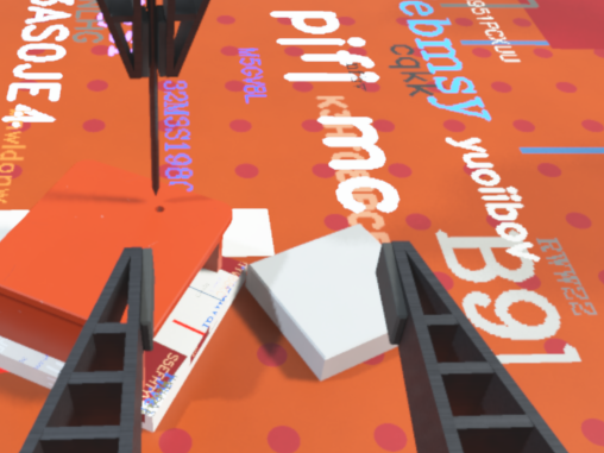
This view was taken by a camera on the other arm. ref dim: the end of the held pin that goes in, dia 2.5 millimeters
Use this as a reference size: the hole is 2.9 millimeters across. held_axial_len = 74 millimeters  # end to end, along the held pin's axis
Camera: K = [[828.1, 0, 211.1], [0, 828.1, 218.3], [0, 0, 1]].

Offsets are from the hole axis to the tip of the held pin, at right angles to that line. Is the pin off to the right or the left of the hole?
It's off to the left.
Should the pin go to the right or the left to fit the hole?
It should go to the right.
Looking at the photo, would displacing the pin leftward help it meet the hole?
No
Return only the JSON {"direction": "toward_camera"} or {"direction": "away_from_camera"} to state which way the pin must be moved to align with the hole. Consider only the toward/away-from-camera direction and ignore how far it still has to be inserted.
{"direction": "toward_camera"}
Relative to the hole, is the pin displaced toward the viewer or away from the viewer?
Away from the viewer
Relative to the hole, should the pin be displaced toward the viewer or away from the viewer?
Toward the viewer
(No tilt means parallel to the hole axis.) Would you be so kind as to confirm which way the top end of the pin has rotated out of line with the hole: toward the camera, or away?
Toward
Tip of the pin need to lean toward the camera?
Yes
